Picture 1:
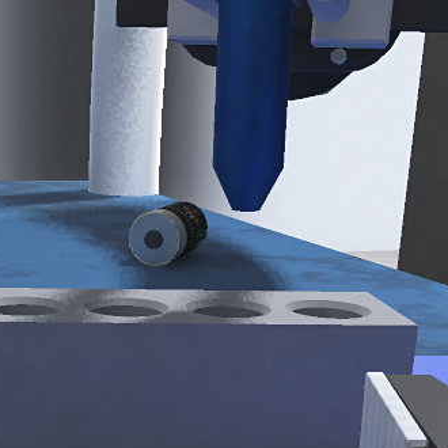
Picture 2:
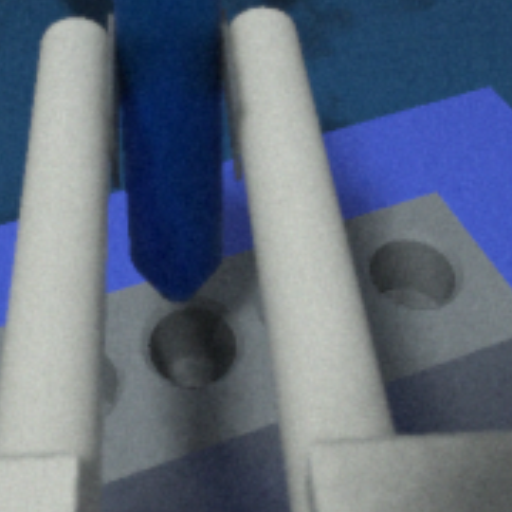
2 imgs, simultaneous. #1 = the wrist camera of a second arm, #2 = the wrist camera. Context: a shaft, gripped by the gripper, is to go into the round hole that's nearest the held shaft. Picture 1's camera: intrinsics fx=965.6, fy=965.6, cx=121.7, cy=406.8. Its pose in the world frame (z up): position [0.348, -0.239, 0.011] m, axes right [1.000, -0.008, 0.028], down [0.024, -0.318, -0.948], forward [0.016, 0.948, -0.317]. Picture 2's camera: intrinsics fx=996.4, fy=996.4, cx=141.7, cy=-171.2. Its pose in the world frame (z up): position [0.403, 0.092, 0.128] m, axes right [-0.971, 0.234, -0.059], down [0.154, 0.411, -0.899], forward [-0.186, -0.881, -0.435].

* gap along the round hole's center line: 21 mm
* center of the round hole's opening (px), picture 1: (228, 307)
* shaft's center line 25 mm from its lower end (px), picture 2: (173, 177)
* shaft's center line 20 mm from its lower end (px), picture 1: (250, 115)
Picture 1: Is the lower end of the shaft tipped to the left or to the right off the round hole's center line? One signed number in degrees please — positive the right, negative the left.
1
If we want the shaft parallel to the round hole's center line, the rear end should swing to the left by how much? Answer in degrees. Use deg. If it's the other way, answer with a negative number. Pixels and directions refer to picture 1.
-1
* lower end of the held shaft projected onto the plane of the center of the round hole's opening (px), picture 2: (183, 370)
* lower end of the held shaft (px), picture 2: (178, 287)
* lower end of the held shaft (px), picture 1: (245, 210)
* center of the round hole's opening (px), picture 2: (192, 340)
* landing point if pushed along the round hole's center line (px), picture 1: (239, 303)
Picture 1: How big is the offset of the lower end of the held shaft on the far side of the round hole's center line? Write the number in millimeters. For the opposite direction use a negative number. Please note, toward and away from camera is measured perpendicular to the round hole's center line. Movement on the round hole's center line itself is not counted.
6
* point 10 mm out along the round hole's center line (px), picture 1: (231, 263)
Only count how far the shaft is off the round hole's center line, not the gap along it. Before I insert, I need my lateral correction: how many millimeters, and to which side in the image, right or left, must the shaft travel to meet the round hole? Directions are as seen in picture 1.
2 mm, left
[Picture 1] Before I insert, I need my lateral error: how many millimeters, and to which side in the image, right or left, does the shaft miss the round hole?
2 mm, right
